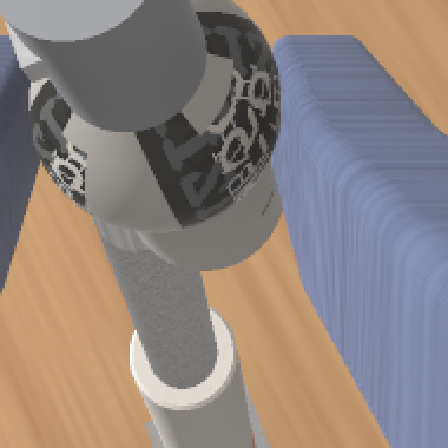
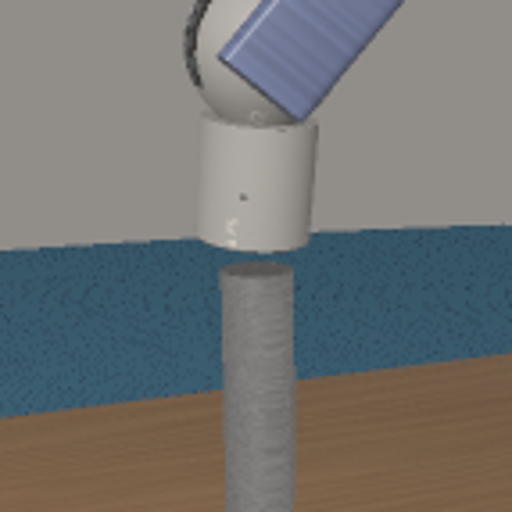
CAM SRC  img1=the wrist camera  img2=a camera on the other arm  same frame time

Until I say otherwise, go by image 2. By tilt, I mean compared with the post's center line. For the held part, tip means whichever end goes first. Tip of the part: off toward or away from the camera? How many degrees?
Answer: Away, 5°

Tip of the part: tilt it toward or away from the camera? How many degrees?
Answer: Toward, 5°

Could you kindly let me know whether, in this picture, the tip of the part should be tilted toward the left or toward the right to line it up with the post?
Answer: The tip should be tilted toward the right.

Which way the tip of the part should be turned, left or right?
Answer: It should be turned to the right.

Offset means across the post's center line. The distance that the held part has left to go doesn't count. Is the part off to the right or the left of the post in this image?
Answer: The left

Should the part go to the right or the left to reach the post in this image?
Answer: The right

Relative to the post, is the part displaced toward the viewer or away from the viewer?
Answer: Away from the viewer

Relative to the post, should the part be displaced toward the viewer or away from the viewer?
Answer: Toward the viewer
